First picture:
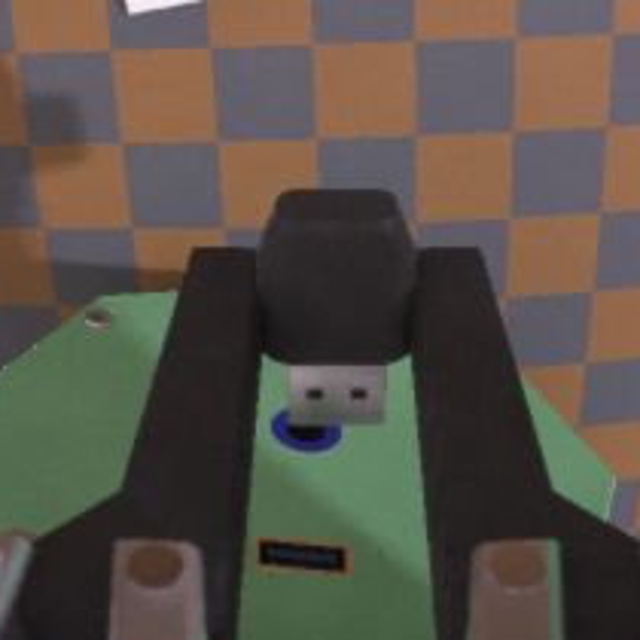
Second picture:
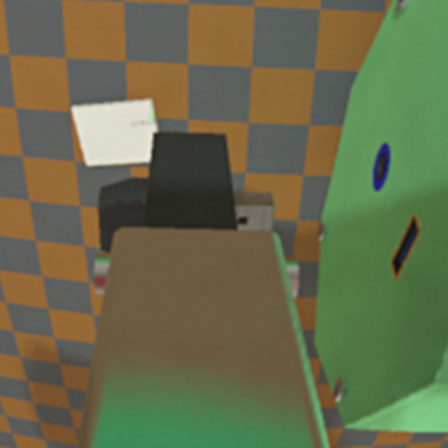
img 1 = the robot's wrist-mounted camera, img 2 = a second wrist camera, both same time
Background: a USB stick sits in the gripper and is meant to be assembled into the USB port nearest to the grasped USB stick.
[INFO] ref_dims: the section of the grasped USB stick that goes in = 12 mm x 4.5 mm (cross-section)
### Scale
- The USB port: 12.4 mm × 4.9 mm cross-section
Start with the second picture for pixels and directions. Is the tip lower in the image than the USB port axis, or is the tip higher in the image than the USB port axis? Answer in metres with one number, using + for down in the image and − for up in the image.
0.000

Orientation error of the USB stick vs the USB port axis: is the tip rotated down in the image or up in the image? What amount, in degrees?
10° up

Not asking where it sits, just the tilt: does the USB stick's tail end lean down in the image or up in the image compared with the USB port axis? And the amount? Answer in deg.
10° down

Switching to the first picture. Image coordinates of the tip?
(336, 413)

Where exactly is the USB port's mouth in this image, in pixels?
(302, 556)

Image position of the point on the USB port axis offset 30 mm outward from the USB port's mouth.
(332, 399)

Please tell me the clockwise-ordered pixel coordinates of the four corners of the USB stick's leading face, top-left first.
(289, 400), (383, 400), (385, 425), (288, 425)

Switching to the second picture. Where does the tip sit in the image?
(270, 224)

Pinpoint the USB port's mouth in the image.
(405, 247)

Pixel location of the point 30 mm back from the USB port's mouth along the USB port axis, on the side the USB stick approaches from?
(259, 224)

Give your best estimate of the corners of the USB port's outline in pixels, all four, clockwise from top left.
(414, 215), (419, 231), (396, 277), (392, 261)

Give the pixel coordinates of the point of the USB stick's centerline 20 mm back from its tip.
(164, 222)

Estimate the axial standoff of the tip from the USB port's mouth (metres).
0.028

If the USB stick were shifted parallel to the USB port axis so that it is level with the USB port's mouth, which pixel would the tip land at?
(407, 245)

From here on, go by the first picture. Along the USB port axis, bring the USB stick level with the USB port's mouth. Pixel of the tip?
(308, 558)

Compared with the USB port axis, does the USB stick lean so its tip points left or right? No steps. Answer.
right

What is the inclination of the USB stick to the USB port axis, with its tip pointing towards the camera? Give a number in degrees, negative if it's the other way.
-7
